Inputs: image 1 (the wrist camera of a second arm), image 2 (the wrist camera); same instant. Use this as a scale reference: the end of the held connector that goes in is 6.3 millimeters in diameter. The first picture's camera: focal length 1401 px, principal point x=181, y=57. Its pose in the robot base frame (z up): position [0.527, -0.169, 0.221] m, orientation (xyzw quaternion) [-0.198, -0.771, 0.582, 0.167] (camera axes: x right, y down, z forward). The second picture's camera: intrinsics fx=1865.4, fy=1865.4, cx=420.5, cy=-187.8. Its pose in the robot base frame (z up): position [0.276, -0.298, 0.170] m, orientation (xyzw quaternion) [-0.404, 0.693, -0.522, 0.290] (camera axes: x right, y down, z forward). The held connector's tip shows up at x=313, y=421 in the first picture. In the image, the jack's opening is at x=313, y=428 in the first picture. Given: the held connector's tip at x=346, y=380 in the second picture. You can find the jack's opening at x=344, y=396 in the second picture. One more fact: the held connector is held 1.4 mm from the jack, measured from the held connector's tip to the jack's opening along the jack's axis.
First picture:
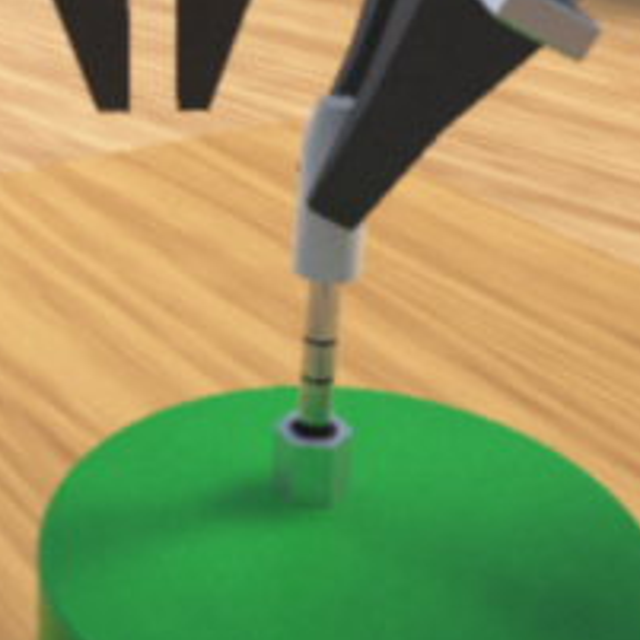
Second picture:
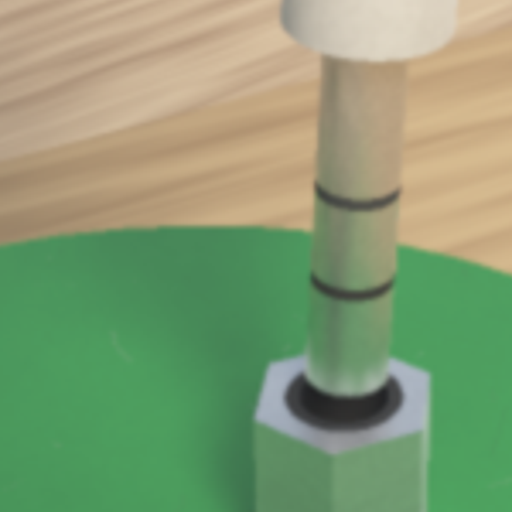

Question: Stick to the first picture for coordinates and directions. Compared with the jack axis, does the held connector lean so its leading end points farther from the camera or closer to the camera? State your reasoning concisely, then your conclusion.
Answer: Leading end at x=313, y=421
50 mm back along its center line: x=334, y=164
If it were straight, that would be at x=328, y=168
The difference has a component of 4.5 px farther from the camera
At about 1.89 px/mm, that's 4.5 / 1.89 = 2.4 mm
Its back end leans asin(2.4 / 50) = 3° that way, so its leading end points closer to the camera
Answer: closer
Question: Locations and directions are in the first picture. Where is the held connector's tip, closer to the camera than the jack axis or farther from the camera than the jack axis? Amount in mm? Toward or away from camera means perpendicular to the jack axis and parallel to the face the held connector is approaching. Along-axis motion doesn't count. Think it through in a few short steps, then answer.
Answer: The first picture: leading end at x=313, y=421, jack at x=313, y=428
The second picture: leading end at x=346, y=380, jack at x=344, y=396
Let g be the gap along the axis, d the offset away from the first picture's camera, and s the offset to the right in the first picture
s ≈ 0.0 mm
In the first picture it looks 1.3 mm out along the axis: 0.87 g + 0.5 d = 1.3
In the second picture it looks 0.1 mm across the axis (right is positive): 0.99 d - 0.15 s = 0.1
Solving: g = 1.4 mm, d = 0.1 mm
Answer: farther, 0.1 mm
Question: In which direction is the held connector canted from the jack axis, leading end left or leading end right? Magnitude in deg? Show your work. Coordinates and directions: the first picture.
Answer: Leading end at x=313, y=421
50 mm back along its center line: x=334, y=164
If it were straight, that would be at x=328, y=168
The difference has a component of 5.4 px right
At about 5.67 px/mm, that's 5.4 / 5.67 = 1.0 mm
Its back end leans asin(1.0 / 50) = 1° that way, so its leading end points left
Answer: left, 1°
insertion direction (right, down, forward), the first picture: [-0.03, 0.96, 0.27]
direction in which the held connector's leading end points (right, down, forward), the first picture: [-0.05, 0.97, 0.22]
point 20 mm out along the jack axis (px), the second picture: x=346, y=160
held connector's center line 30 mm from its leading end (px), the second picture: x=367, y=22
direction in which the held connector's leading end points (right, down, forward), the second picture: [-0.06, 0.95, 0.31]
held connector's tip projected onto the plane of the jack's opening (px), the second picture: x=345, y=396
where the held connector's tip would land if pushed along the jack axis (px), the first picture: x=313, y=428
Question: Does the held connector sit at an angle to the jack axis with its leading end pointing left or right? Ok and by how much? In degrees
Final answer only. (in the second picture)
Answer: left, 3°
